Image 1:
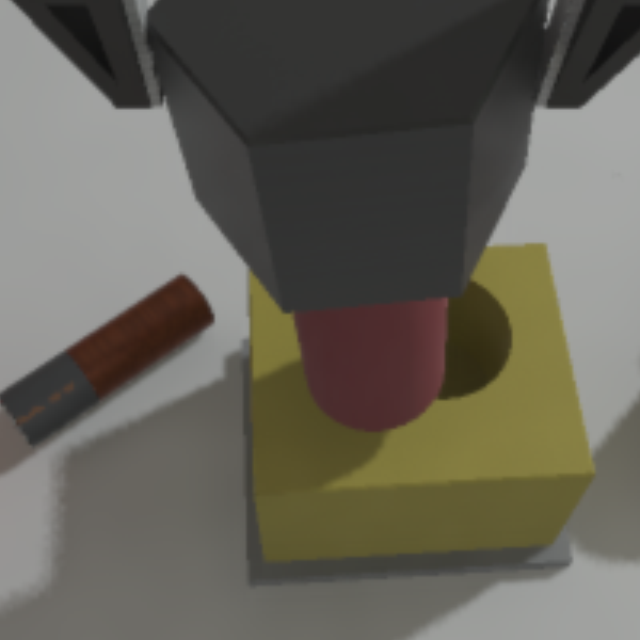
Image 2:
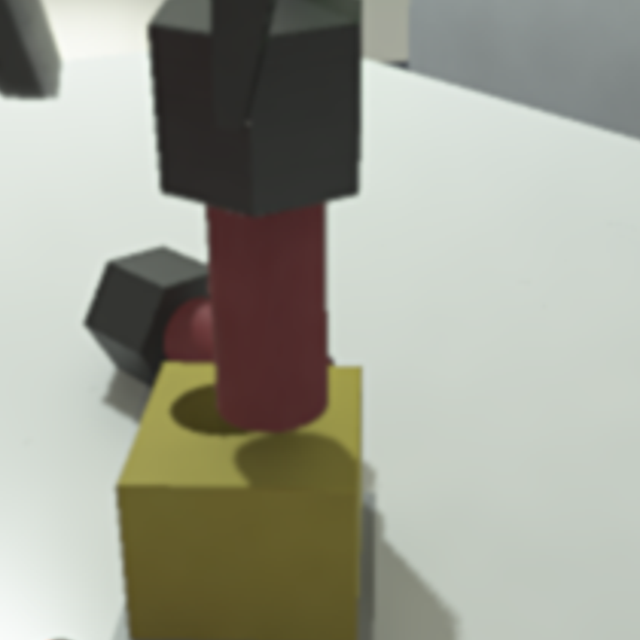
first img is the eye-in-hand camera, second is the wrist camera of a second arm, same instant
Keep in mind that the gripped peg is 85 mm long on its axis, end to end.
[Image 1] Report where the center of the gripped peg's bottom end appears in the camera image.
(374, 368)

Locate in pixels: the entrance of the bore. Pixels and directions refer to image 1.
(437, 332)

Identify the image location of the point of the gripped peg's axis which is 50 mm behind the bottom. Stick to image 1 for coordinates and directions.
(360, 195)

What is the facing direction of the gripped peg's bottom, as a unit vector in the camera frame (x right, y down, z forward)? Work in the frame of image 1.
[0.08, 0.50, 0.86]

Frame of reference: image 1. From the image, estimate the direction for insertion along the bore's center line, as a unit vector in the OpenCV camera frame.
[0.00, 0.51, 0.86]

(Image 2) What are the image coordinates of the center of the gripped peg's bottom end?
(273, 402)

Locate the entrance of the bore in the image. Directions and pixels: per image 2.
(230, 407)

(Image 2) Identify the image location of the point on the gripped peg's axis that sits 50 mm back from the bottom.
(265, 186)

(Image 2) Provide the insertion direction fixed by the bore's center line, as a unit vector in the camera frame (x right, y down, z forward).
[0.00, 0.91, 0.41]

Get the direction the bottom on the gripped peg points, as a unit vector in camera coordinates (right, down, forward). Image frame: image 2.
[0.01, 0.88, 0.48]

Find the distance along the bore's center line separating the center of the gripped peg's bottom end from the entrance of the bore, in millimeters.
8 mm

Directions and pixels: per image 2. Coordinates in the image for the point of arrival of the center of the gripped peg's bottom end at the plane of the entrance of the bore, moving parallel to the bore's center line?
(273, 436)

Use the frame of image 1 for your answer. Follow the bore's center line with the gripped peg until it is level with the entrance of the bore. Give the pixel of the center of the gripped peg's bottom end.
(372, 389)

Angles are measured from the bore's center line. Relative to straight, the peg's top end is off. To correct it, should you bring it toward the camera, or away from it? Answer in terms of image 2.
away

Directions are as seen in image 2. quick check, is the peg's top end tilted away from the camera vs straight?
no

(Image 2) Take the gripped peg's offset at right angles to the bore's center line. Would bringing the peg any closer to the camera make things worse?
Yes

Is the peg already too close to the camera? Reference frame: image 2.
Yes

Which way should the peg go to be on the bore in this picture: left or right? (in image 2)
left

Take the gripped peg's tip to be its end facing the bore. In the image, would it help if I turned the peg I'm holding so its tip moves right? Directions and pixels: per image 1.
No

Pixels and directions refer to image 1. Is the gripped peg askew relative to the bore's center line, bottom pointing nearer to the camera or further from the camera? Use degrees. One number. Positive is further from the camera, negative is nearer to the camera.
1

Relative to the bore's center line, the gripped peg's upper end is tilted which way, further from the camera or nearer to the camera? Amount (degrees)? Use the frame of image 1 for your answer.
Nearer, 1°
